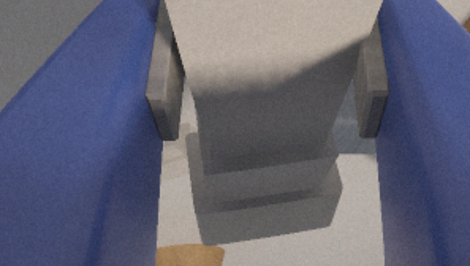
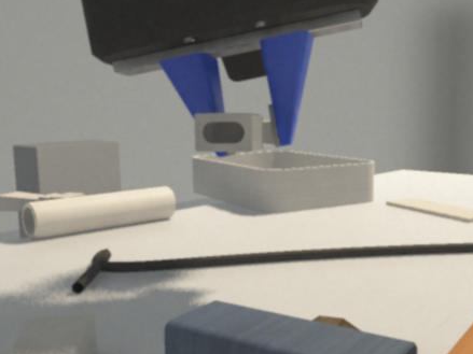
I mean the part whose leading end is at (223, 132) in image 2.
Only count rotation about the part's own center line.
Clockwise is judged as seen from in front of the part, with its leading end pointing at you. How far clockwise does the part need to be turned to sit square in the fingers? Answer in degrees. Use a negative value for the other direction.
-10

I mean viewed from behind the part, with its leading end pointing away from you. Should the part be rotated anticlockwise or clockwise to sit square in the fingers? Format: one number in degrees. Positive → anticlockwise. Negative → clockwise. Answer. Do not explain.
-10

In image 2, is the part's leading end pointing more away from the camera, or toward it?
Toward
